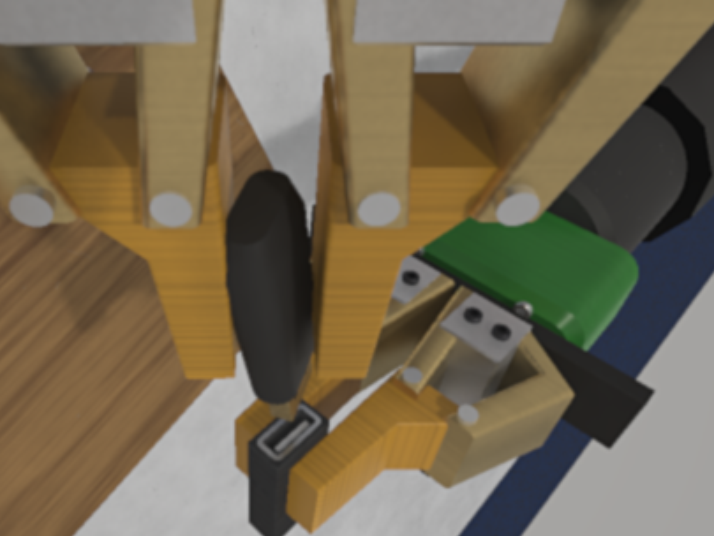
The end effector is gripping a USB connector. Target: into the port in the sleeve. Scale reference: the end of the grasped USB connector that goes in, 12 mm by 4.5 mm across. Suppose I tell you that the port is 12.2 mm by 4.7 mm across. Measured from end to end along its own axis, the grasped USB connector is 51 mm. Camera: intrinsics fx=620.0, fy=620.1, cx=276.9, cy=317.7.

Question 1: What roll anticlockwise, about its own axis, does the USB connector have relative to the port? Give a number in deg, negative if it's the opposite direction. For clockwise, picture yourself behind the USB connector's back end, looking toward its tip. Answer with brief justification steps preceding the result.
Across its tip, its midline runs from [281, 389] to [303, 395]
Matched to the port, that would run from [283, 386] to [300, 399]
So it's rolled about 23° anticlockwise
So: 23

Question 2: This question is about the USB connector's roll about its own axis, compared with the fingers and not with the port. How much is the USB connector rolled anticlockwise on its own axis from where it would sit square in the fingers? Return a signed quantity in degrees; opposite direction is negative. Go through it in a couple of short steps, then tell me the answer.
Across its tip, its midline runs from [281, 389] to [303, 395]
Square in the fingers, that would run from [280, 393] to [303, 392]
So it's rolled about 21° clockwise
So: -21

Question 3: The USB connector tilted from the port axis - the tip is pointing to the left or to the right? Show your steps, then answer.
Tip at [292, 392]
50 mm back along its center line: [258, 212]
If it were straight, that would be at [308, 177]
The difference has a component of 46.4 px to the left
At about 7.49 px/mm, that's 46.4 / 7.49 = 6.2 mm
Its back end leans asin(6.2 / 50) = 7° that way, so its tip points to the right
So: right

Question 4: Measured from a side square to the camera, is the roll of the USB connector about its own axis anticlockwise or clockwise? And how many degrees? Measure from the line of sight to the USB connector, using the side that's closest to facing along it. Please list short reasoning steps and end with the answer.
Across its tip, its midline runs from [281, 389] to [303, 395]
Square to the camera, that would run from [281, 394] to [303, 390]
So it's rolled about 29° clockwise
So: clockwise, 29 degrees

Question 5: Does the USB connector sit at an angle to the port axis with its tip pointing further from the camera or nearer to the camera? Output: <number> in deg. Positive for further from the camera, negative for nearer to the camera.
8

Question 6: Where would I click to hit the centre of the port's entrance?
[289, 431]

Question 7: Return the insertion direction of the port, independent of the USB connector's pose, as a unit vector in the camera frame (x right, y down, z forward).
[-0.03, 0.68, 0.74]

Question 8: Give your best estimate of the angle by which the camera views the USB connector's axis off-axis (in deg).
28 degrees

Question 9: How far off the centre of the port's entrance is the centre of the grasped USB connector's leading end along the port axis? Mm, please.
13.9 mm

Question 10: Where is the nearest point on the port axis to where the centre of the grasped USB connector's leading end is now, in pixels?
[292, 392]
